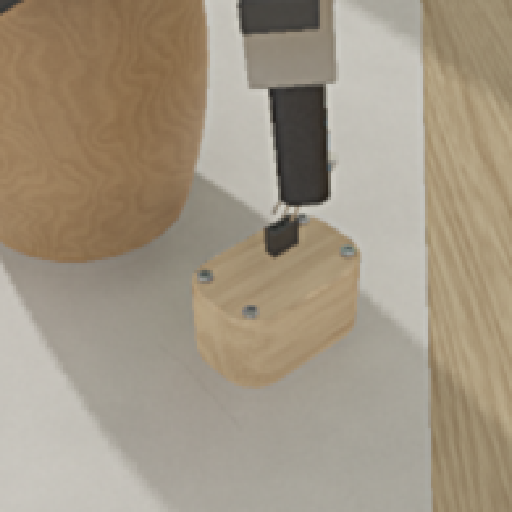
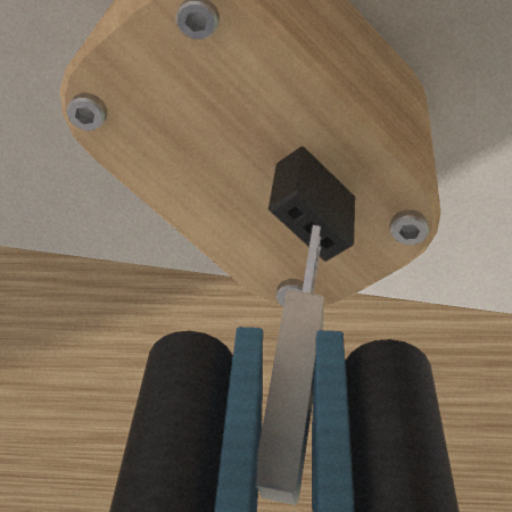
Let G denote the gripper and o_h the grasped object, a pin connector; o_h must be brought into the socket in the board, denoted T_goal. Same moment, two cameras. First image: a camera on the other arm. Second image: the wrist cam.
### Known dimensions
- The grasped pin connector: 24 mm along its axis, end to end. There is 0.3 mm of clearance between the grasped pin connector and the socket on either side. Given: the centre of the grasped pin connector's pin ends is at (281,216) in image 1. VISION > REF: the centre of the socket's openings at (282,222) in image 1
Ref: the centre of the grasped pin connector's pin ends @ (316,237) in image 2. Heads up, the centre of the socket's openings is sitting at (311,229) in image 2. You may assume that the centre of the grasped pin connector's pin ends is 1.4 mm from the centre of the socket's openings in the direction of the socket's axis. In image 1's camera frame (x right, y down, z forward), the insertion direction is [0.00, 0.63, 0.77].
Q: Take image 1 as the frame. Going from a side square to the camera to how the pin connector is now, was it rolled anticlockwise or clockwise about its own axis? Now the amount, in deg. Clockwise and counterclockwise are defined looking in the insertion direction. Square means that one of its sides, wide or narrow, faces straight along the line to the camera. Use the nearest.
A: Unclear from this view: somewhere between 3 deg clockwise and 41 deg anticlockwise. I'd look again from closer, or from another side.
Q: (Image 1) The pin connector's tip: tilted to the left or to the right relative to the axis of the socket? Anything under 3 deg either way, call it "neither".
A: Left
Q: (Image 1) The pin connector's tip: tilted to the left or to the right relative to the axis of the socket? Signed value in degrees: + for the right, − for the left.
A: -25
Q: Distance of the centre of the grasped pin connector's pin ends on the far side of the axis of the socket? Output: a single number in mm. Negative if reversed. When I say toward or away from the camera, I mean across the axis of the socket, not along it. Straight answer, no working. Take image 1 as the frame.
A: 1
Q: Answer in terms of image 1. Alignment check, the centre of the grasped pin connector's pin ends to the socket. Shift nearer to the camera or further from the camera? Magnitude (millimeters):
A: Nearer, 1 mm
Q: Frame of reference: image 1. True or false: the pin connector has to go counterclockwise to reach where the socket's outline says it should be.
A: True.
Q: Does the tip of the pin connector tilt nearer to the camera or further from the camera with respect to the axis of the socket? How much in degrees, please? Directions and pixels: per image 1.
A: Further, 5 deg
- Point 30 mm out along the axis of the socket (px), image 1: (282,124)
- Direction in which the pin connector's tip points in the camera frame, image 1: [-0.42, 0.51, 0.75]
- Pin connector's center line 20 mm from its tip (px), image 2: (283,447)
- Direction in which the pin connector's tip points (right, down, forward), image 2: [0.18, -0.81, 0.56]
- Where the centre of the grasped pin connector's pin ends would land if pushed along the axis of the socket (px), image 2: (317,228)
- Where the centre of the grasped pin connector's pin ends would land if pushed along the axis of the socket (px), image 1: (281,221)
